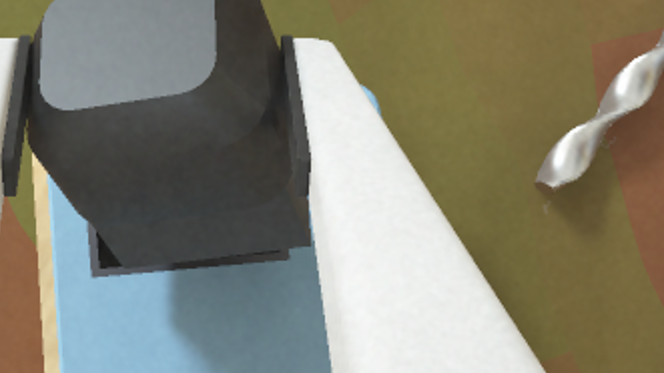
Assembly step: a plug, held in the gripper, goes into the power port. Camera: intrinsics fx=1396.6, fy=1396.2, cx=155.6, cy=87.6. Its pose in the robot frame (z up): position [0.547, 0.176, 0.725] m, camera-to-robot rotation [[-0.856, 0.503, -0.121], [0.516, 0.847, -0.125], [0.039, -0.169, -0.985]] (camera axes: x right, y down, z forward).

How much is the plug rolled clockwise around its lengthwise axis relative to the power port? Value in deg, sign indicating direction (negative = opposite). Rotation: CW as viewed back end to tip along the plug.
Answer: 6
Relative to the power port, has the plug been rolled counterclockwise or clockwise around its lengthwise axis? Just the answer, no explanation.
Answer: clockwise
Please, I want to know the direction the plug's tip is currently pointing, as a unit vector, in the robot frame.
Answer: [-0.08, 0.47, -0.88]
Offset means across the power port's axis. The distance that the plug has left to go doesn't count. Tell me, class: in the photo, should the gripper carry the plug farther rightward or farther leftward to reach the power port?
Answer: It should carry it farther leftward.
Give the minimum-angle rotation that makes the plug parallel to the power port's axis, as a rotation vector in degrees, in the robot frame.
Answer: [-7, -13, -6]
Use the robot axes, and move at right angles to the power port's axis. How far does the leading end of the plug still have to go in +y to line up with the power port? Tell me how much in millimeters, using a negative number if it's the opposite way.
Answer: -5.4
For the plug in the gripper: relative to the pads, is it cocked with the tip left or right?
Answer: right
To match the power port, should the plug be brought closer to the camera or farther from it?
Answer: Farther
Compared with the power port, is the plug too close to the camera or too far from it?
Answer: Too close
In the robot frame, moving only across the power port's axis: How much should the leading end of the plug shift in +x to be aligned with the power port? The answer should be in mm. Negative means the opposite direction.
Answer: 0.8
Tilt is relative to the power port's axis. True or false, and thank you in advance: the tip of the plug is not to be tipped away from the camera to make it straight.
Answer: True
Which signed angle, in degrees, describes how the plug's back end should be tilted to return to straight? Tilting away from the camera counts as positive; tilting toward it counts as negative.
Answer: +2°
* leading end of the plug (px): (215,199)
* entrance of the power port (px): (183,205)
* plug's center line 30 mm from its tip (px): (142,66)
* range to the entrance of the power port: 17.4 cm
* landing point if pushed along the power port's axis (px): (212,238)
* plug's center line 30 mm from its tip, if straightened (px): (226,54)
